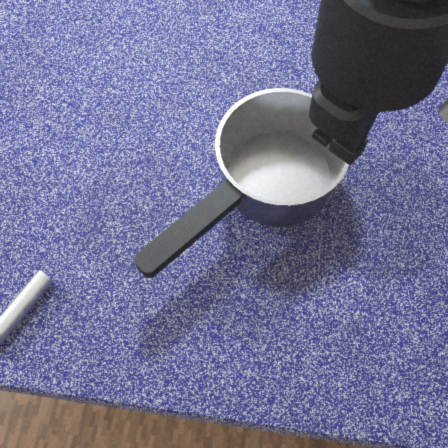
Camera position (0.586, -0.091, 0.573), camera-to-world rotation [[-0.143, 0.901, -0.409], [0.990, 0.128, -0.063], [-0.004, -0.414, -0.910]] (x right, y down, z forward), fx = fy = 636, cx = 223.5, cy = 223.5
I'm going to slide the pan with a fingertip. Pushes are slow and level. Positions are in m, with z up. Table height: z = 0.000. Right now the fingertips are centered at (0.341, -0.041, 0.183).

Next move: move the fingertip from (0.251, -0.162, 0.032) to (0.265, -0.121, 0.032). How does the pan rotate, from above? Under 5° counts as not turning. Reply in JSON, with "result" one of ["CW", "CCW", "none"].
{"result": "none"}
